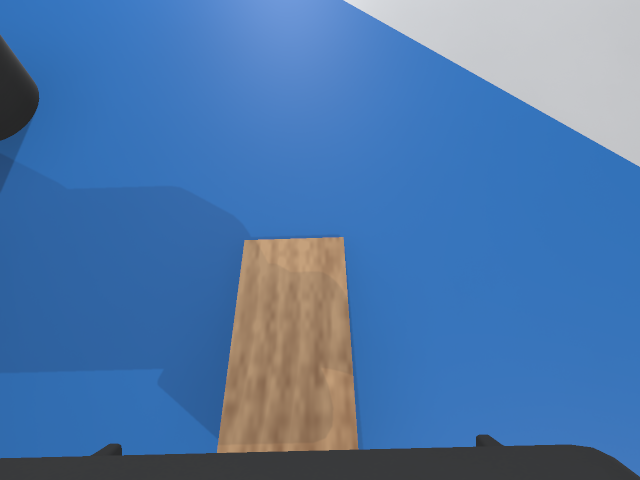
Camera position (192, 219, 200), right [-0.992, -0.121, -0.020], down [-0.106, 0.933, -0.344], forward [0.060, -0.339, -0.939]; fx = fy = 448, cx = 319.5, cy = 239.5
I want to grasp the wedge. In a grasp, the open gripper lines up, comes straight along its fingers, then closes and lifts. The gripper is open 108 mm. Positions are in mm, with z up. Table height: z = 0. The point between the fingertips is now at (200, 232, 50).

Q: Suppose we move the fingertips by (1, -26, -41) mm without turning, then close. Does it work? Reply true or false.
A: true

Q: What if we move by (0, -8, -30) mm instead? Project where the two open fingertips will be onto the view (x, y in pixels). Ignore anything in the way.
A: (162, 418) and (451, 411)

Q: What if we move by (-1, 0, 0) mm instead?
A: (124, 451) and (479, 442)

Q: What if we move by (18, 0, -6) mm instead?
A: (75, 441) and (412, 433)

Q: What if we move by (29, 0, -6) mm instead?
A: (42, 436) and (377, 428)
